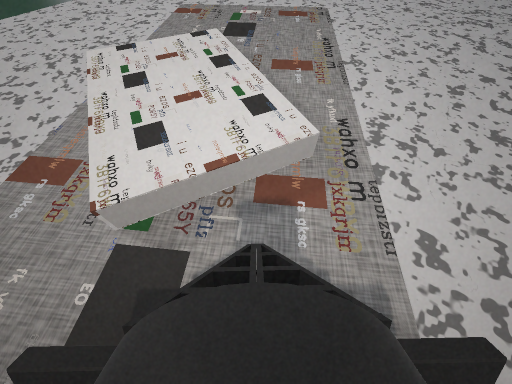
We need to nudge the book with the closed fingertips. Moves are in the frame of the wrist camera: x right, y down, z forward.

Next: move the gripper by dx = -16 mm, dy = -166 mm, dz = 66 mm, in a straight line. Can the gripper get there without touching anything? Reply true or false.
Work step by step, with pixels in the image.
Path of the gripper's tip: (256, 252) to (236, 32)
Height above the table: 11 mm to 51 mm
After 57 mm, a finger hits the book at (241, 159).
Answer: false
